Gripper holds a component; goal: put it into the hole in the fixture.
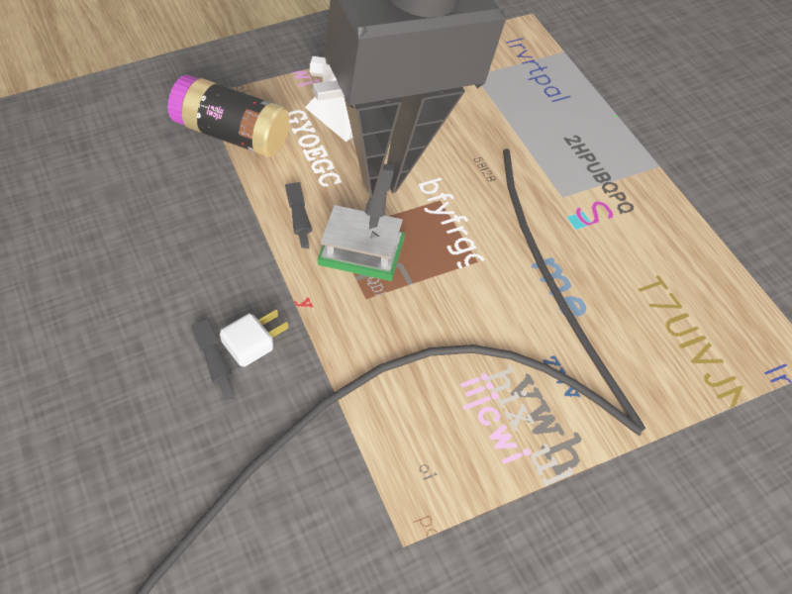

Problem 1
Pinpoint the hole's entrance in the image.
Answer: (374, 235)
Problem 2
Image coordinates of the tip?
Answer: (371, 226)
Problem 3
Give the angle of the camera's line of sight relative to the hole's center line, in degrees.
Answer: 39
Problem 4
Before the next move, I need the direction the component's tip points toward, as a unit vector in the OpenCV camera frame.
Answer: [-0.16, 0.54, 0.82]
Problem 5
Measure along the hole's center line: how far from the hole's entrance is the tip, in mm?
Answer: 8.0 mm
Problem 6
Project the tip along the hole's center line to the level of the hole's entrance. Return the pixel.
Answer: (371, 233)
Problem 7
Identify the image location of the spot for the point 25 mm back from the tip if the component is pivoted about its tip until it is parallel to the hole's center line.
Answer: (372, 203)
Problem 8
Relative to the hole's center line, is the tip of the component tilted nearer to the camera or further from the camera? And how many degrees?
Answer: 1 degree further
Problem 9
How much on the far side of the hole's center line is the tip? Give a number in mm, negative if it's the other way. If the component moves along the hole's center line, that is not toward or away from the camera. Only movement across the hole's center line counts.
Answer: 1.6
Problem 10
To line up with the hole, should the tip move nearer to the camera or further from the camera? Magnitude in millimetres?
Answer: 1.6 mm nearer
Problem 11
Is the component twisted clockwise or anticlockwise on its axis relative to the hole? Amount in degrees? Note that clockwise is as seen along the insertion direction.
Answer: Hard to tell from this view: probably between 4 degrees anticlockwise and 36 degrees anticlockwise. I'd look again from closer, or from another side.
